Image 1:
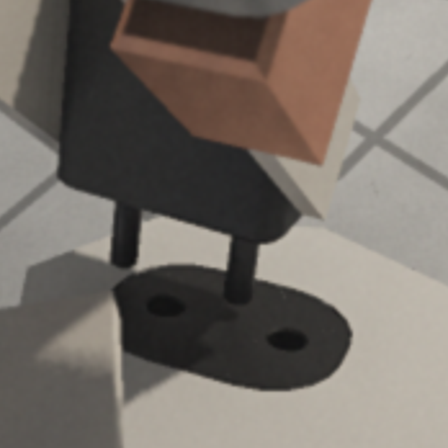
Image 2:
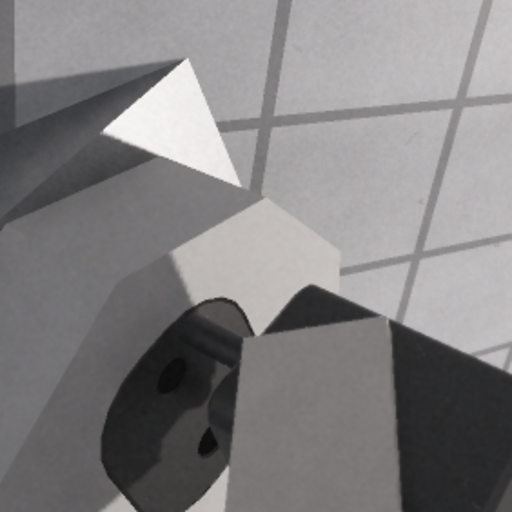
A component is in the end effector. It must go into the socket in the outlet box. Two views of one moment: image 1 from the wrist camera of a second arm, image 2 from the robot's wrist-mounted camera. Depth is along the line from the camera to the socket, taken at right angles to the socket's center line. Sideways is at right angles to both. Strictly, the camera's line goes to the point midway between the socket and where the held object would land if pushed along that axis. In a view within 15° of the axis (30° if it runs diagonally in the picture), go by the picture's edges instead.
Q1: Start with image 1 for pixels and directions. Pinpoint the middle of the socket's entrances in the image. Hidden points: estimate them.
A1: (225, 322)

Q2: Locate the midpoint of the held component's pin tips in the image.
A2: (179, 281)

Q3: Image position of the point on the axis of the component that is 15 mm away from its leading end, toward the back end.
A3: (189, 191)

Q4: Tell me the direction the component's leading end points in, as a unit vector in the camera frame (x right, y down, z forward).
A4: [-0.12, 0.93, 0.34]

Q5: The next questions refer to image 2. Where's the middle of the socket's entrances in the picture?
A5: (194, 409)

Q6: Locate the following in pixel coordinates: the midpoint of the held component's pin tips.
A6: (204, 364)

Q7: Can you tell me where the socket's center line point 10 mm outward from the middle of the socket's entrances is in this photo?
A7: (242, 437)

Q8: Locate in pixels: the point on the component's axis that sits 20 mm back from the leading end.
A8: (308, 421)

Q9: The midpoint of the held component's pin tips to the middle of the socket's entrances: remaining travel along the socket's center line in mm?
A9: 2 mm

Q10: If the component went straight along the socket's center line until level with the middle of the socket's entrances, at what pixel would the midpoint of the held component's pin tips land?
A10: (192, 358)

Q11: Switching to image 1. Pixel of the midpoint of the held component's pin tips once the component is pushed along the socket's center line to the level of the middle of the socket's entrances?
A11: (177, 295)

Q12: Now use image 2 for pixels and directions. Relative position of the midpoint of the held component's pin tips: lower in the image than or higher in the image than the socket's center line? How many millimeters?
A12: 6 mm higher

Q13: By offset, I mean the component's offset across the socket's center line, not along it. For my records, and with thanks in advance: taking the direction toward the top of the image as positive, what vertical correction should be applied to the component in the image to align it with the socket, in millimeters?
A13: -6 mm

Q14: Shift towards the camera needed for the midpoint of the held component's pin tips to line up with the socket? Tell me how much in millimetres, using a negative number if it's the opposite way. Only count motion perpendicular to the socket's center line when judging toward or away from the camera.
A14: -8

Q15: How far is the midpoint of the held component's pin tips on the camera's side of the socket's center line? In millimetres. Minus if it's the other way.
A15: 8

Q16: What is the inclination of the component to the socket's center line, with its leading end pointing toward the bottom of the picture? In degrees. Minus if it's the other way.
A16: 0

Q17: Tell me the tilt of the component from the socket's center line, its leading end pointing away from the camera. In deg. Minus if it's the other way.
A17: -1

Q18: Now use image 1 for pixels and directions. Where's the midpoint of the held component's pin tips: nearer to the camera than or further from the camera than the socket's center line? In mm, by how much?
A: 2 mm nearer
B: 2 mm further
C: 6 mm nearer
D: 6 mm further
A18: D

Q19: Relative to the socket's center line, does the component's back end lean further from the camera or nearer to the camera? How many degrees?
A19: 0 degrees
